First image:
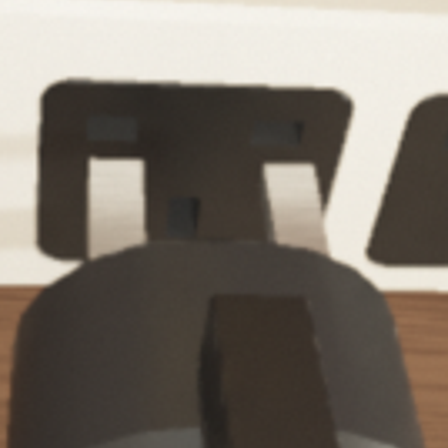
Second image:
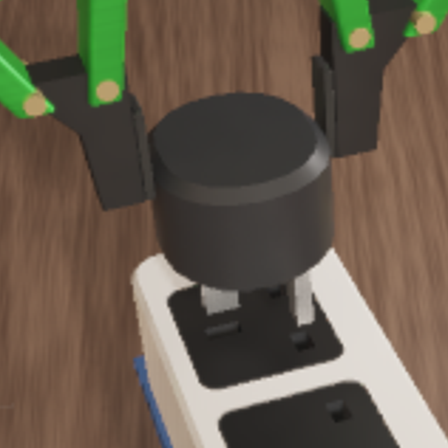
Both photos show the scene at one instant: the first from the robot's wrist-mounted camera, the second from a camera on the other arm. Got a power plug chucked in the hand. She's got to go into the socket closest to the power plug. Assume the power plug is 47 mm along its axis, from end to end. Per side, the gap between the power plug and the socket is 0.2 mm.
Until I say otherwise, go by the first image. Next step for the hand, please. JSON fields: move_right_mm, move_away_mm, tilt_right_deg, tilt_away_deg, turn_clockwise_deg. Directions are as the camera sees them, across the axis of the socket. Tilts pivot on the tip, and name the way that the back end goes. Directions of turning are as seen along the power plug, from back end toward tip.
{"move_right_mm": -0.1, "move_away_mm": 0.1, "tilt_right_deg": 0, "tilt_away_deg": 0, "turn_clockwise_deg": 0}
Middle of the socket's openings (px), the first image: (188, 181)
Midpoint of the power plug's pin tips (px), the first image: (193, 221)
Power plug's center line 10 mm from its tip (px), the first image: (198, 280)
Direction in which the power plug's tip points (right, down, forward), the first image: [-0.08, -0.67, 0.74]
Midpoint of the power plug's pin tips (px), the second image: (250, 300)
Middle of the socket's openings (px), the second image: (252, 323)
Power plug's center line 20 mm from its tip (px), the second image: (244, 234)
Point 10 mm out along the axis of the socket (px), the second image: (249, 292)
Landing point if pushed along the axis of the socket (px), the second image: (253, 323)
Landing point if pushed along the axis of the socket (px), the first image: (189, 181)
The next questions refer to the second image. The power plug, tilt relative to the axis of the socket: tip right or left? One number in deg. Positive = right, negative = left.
0
